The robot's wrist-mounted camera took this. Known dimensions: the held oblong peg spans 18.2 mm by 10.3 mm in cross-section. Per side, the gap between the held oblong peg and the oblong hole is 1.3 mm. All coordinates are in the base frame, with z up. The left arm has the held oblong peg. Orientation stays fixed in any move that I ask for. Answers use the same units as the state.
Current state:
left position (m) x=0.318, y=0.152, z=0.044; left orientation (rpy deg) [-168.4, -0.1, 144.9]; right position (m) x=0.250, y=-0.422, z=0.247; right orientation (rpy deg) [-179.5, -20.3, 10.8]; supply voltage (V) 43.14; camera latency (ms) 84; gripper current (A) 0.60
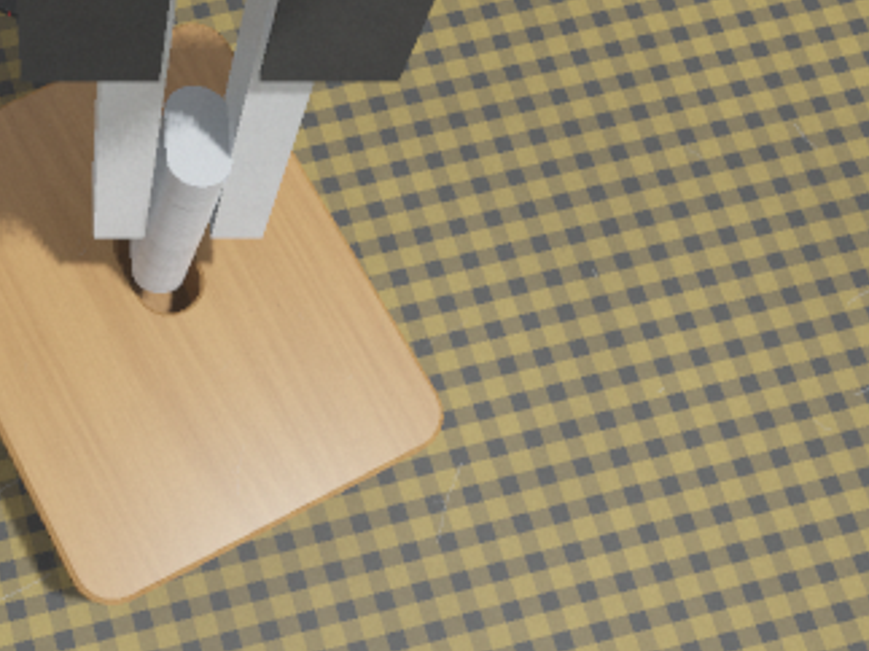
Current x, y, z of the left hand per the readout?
x=0.318, y=0.152, z=0.044
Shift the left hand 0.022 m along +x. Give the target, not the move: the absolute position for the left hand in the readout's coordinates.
x=0.340, y=0.152, z=0.044
